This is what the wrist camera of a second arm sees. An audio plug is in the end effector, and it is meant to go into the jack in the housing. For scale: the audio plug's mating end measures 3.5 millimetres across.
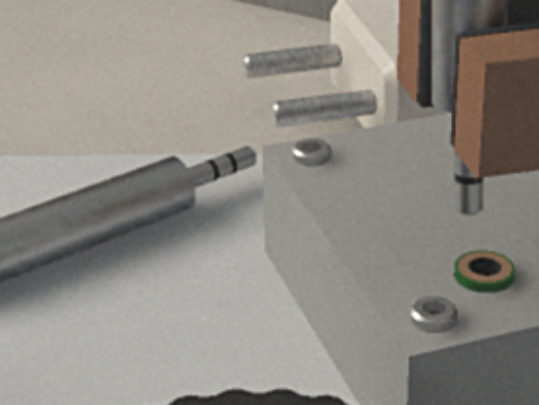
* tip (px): x=468, y=211
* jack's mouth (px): x=484, y=266
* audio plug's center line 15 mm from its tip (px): x=469, y=93
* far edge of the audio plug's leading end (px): x=469, y=207
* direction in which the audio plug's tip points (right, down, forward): [0.02, 0.93, 0.36]
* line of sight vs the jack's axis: 56.6 degrees
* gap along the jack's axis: 8 mm
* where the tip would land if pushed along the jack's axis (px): x=465, y=269
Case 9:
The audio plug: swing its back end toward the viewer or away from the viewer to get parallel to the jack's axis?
toward
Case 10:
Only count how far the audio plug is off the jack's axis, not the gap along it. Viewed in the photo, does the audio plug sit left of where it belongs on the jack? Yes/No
Yes
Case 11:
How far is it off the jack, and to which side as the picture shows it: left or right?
2 mm to the left
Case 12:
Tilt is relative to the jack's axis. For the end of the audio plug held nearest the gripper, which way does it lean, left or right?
left
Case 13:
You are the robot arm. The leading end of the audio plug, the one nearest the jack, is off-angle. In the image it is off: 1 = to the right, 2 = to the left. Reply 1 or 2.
1
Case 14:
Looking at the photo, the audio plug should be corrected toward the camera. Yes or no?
No
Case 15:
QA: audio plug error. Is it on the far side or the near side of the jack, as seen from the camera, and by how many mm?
Near side, 1 mm
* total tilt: 7.3 degrees
